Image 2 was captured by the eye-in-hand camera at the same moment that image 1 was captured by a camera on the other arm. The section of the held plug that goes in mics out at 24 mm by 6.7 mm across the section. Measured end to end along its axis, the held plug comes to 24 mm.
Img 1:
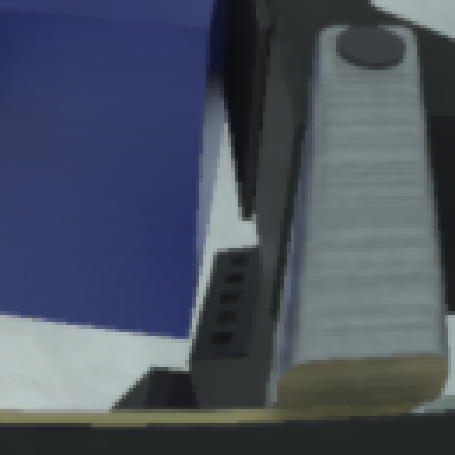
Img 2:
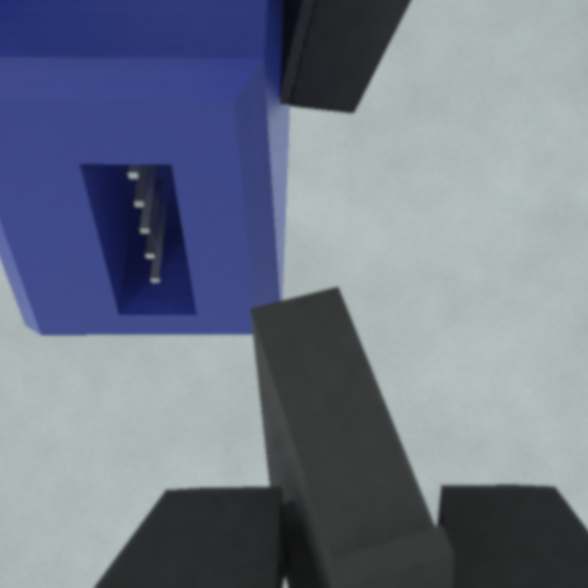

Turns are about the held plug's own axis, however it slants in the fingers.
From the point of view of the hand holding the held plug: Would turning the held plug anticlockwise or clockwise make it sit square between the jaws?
Clockwise
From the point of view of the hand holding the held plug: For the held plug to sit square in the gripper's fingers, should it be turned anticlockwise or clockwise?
Clockwise
